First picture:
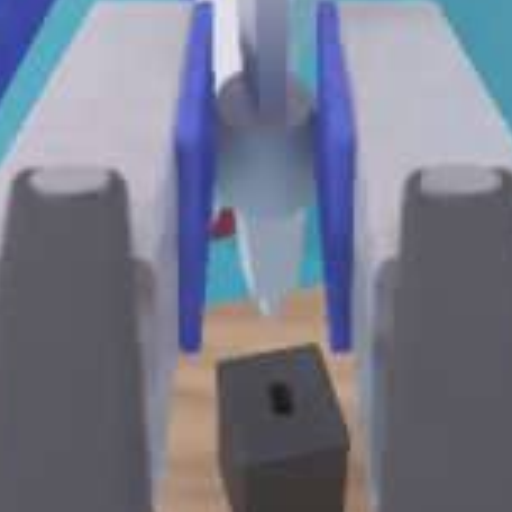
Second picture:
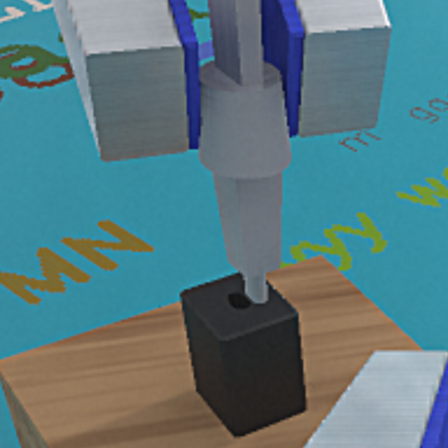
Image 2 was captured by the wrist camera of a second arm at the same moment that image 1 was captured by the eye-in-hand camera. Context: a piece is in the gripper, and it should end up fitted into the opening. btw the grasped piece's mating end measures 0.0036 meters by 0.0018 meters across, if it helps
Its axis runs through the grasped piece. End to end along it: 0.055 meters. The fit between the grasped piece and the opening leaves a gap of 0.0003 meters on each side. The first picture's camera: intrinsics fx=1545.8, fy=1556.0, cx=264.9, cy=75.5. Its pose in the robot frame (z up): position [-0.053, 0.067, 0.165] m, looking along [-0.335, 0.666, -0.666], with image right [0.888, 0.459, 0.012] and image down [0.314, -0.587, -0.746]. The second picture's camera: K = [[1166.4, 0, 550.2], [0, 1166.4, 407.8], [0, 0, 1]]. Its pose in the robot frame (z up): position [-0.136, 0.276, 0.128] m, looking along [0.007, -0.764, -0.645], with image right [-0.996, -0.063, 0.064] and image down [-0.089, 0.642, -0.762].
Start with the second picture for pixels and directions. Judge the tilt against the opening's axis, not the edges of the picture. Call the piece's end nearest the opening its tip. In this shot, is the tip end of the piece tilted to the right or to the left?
It's tilted to the left.

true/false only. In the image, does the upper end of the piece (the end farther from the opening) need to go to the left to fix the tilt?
true

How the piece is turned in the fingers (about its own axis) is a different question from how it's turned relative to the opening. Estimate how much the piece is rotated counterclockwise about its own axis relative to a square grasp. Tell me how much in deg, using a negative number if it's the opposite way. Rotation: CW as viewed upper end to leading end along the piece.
+16

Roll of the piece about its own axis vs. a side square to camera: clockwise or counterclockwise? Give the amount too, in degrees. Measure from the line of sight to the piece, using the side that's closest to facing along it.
Unclear from this view: somewhere between 10° counterclockwise and 45° counterclockwise. A closer look or another angle would help.

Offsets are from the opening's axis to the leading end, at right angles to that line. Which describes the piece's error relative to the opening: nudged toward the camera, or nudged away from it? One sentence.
It's nudged toward the camera.

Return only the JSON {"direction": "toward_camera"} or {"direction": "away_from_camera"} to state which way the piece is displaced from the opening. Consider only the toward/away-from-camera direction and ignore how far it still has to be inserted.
{"direction": "toward_camera"}
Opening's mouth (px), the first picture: (282, 398)
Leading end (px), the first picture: (270, 308)
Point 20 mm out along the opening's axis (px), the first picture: (286, 266)
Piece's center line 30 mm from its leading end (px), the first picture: (264, 90)
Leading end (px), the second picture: (256, 296)
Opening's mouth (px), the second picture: (238, 301)
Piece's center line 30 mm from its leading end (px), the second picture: (238, 63)
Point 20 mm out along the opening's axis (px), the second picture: (220, 163)
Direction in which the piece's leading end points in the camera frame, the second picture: [-0.09, 0.77, 0.63]
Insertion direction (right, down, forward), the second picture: [-0.06, 0.76, 0.64]
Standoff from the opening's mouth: 5.3 mm
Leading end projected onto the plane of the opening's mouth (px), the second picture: (260, 330)
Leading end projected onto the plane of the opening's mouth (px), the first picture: (269, 341)

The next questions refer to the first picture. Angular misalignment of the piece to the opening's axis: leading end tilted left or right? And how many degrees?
Right, 2°

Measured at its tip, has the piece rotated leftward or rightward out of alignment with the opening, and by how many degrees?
Rightward, 2°
